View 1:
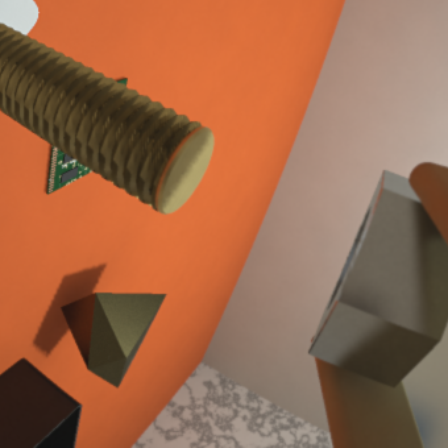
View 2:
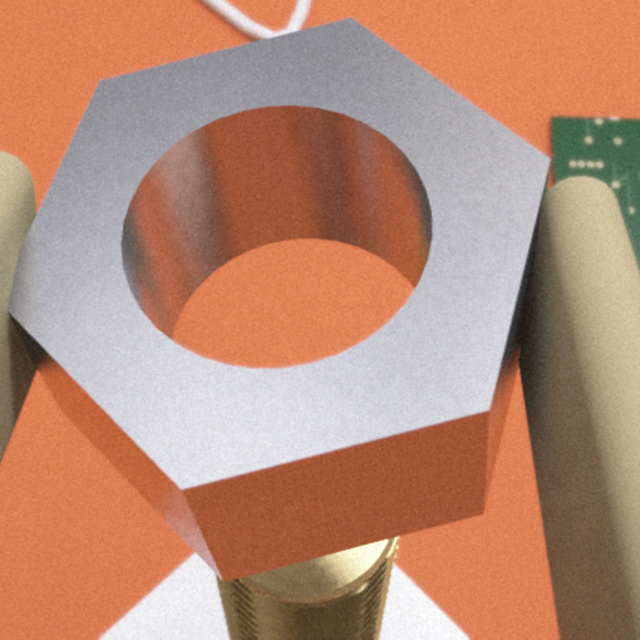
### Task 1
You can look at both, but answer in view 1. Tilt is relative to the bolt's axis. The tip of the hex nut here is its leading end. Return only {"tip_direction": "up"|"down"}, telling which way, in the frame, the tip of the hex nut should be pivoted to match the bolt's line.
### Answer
{"tip_direction": "up"}
